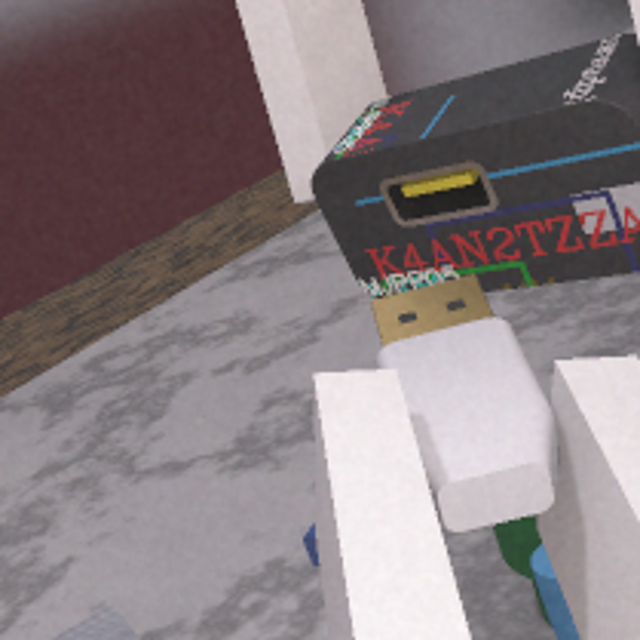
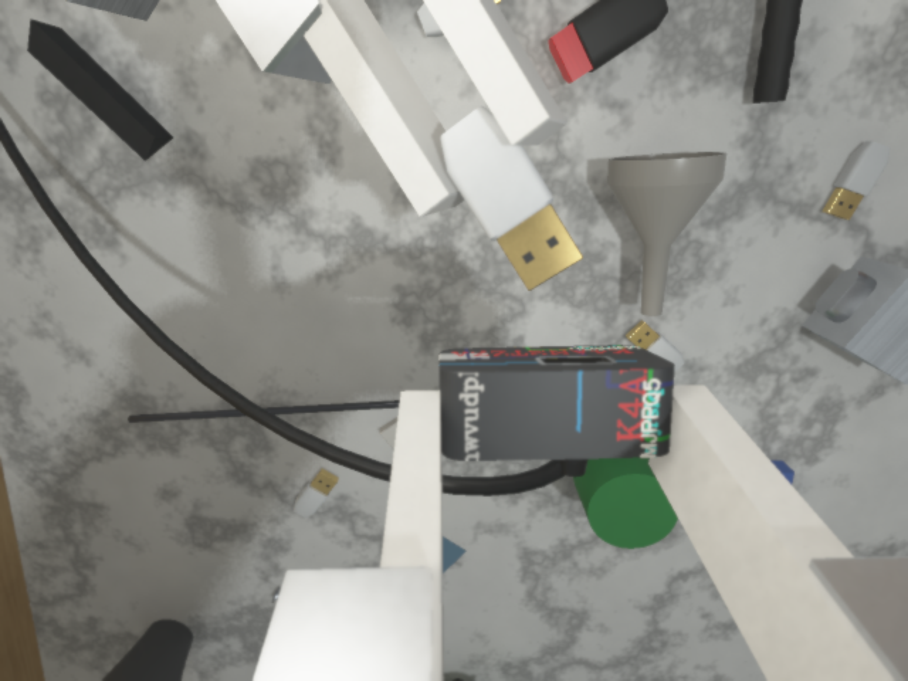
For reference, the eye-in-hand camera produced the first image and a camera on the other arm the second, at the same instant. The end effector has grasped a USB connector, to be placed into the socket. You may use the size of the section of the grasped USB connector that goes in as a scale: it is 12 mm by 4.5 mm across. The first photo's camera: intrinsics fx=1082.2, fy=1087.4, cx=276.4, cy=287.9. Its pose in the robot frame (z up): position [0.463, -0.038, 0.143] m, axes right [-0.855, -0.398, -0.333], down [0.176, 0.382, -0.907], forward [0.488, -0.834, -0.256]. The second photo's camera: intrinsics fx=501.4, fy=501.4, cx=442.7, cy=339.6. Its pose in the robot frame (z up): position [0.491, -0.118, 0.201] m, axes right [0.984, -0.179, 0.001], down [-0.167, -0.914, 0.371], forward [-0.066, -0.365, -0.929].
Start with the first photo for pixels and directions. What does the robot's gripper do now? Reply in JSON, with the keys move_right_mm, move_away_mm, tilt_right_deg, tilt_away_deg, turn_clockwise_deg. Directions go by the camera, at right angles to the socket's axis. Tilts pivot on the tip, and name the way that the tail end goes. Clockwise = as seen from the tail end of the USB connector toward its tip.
{"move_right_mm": -5.6, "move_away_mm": -0.9, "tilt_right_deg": -23, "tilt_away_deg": 23, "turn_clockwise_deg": -12}

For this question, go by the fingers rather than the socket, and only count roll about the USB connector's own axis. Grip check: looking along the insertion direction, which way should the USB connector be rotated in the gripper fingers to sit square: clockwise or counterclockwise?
Clockwise

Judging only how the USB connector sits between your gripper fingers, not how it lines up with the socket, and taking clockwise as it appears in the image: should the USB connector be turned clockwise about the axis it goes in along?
Yes
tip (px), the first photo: [426, 303]
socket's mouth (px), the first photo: [437, 195]
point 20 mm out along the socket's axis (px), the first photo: [373, 291]
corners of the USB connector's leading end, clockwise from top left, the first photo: [369, 299], [475, 272], [482, 306], [378, 333]
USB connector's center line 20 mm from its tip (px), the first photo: [463, 405]
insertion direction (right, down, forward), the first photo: [0.45, -0.58, 0.68]
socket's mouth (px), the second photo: [575, 360]
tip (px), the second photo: [555, 274]
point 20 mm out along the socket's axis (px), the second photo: [578, 254]
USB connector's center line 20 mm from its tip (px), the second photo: [501, 185]
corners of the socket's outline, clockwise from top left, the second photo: [539, 358], [604, 356], [613, 362], [544, 364]
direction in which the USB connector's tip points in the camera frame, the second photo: [0.54, 0.83, 0.09]
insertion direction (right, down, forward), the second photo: [0.02, 0.98, 0.17]
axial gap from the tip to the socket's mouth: 16.3 mm
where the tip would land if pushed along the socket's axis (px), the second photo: [554, 355]
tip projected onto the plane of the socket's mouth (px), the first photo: [473, 224]
